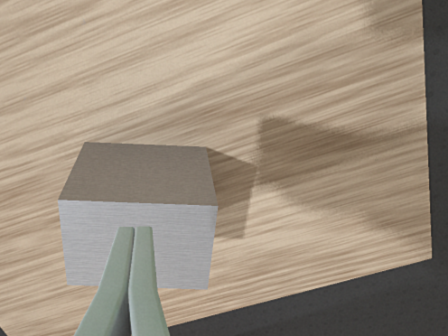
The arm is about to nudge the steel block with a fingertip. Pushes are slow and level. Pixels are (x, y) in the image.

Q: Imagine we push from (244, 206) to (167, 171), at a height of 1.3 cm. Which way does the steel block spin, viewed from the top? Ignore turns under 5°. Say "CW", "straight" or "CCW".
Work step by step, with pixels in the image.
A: In the image, it goes mostly left.
The center of mass is at (141, 210). Projected to the push's height, it's at (143, 190).
The push's line passes above the center of mass.
Pushing left, above the center of mass, turns it counterclockwise.
Answer: CCW
